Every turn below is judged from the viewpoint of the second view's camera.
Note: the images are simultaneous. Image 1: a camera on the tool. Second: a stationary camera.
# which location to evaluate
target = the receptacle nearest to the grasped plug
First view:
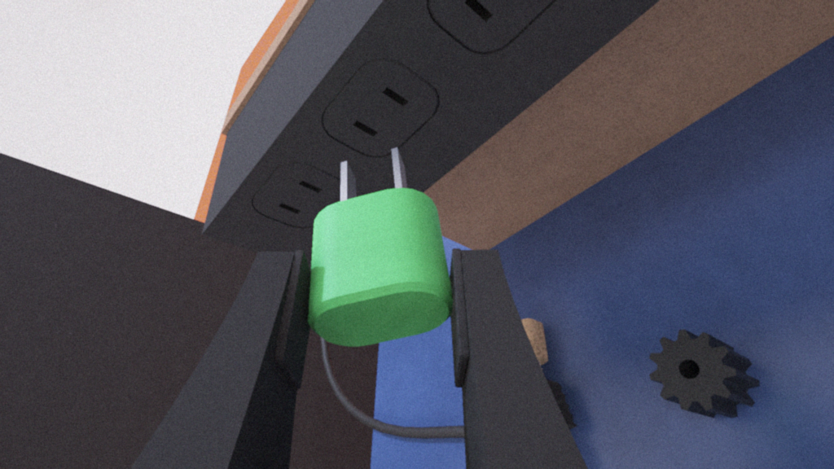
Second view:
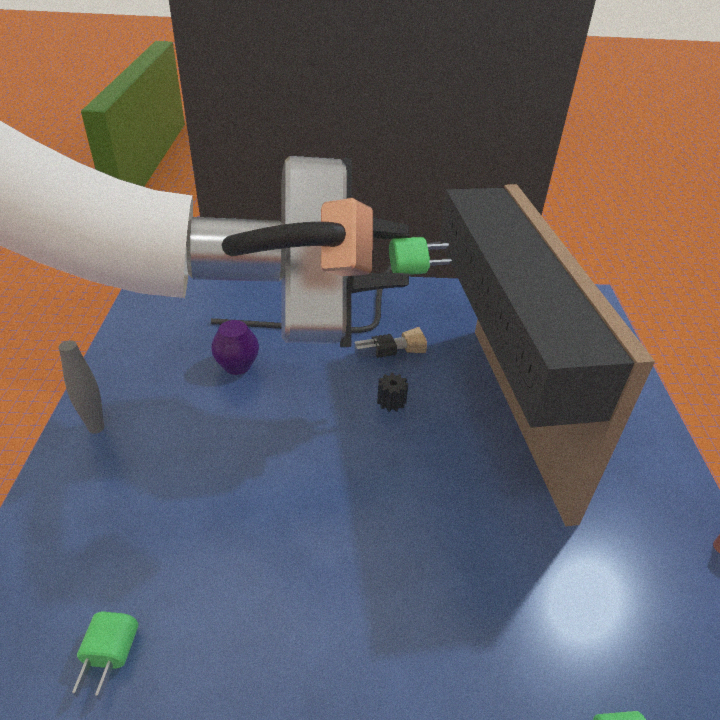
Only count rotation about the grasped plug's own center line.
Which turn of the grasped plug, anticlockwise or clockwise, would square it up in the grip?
clockwise
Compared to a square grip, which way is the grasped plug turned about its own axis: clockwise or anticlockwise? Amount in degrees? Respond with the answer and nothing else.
14° anticlockwise
